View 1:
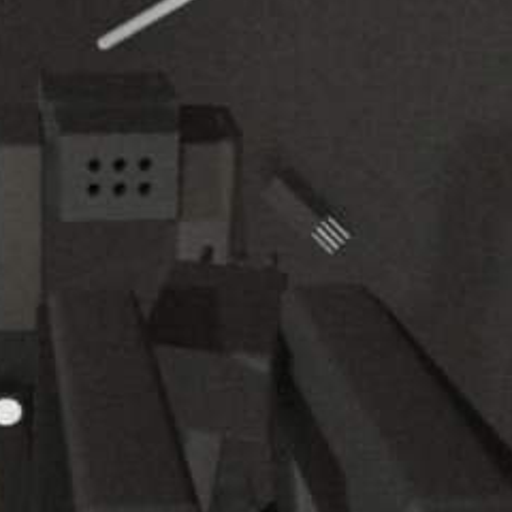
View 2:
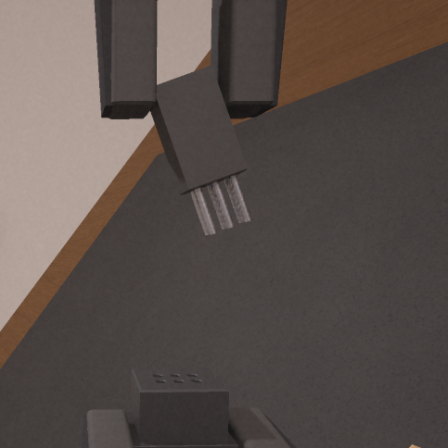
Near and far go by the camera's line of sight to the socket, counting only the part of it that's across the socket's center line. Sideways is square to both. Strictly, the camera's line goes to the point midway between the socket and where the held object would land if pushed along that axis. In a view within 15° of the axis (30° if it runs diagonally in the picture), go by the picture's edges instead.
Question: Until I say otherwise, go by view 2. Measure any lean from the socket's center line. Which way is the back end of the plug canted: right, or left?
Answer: It's canted left.
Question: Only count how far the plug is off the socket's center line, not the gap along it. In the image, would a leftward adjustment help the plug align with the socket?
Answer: Yes
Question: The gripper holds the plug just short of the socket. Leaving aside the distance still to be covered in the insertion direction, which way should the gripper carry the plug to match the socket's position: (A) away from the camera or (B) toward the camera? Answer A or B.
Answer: B
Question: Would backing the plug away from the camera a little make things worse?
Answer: Yes
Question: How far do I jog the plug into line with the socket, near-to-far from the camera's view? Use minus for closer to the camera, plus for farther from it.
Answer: -2.9 mm
